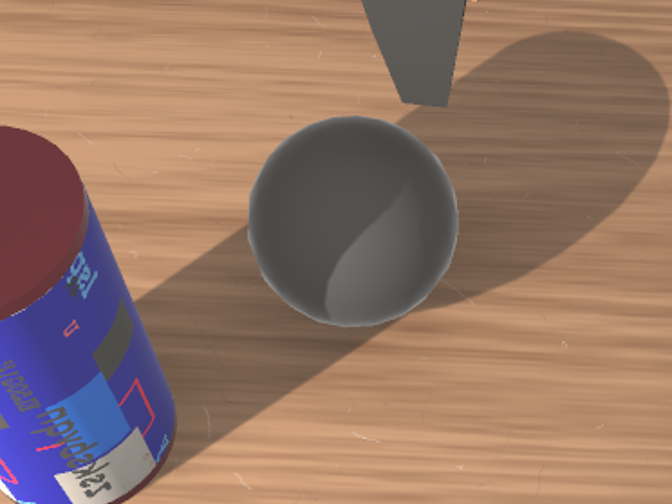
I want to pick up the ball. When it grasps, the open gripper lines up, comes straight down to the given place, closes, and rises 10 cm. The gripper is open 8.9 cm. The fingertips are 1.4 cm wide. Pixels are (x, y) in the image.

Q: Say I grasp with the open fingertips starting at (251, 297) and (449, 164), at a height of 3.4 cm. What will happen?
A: It's held firmly, and lifts cleanly.
